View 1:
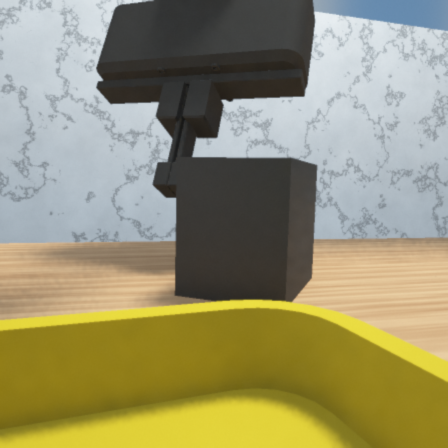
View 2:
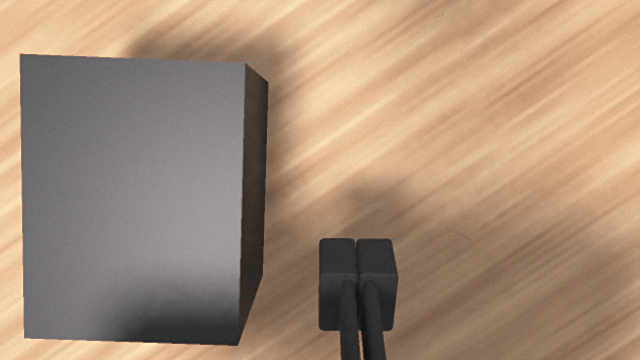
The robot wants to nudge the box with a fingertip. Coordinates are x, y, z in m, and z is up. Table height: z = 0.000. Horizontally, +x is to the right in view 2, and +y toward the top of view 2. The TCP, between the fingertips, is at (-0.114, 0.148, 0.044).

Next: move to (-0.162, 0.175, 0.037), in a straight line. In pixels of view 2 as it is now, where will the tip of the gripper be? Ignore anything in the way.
(170, 161)

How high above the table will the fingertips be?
0.037 m

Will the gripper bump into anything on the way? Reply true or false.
true

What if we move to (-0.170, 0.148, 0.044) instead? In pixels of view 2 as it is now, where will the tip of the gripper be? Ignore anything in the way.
(137, 266)

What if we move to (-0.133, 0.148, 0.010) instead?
(288, 238)

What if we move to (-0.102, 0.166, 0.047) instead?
(405, 201)

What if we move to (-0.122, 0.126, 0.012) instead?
(323, 310)

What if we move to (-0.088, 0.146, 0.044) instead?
(455, 274)

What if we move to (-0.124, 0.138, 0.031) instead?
(316, 291)

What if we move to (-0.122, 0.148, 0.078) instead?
(327, 311)
